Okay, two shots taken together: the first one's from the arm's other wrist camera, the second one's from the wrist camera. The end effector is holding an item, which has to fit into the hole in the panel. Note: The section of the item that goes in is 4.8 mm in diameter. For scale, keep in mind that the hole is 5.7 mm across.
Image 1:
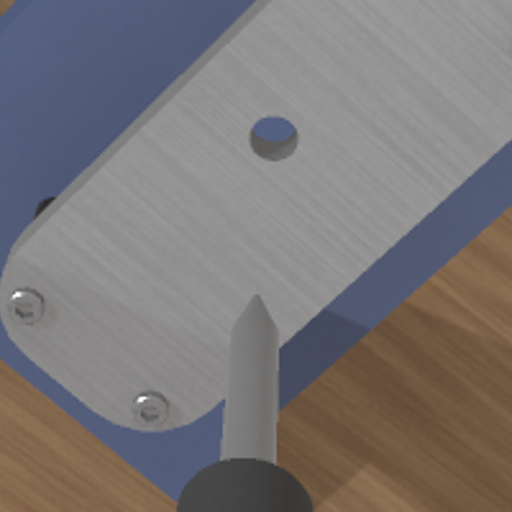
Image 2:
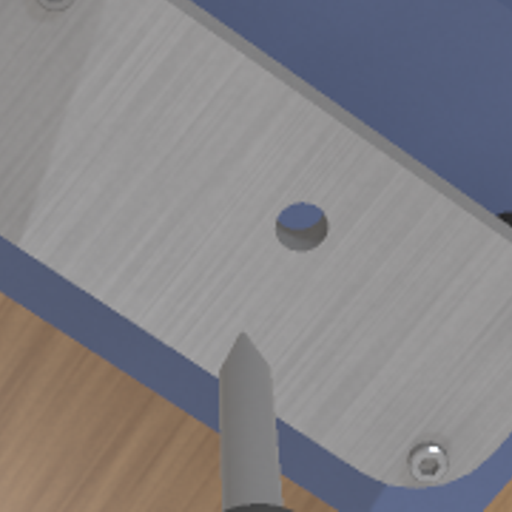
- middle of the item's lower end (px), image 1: [256, 297]
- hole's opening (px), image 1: [273, 138]
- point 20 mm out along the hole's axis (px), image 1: [270, 223]
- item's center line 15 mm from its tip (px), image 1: [252, 382]
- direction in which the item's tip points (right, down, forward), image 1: [0.06, -0.29, 0.96]
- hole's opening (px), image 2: [301, 227]
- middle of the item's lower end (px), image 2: [242, 335]
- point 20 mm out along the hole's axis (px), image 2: [314, 323]
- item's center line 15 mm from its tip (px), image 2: [248, 426]
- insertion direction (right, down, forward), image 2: [-0.07, -0.24, 0.97]
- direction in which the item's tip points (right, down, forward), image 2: [-0.07, -0.24, 0.97]
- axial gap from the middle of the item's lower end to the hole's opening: 23.0 mm
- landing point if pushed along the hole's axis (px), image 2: [236, 223]
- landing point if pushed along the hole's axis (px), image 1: [262, 191]

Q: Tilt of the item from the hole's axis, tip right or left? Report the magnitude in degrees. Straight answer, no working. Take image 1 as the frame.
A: 0°

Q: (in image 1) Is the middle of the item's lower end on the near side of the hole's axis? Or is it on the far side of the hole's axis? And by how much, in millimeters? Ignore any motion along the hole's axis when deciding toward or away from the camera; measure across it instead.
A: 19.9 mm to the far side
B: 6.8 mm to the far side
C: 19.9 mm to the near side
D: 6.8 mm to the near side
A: B

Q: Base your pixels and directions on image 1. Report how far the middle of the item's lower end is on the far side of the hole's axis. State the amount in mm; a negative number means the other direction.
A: +6.8
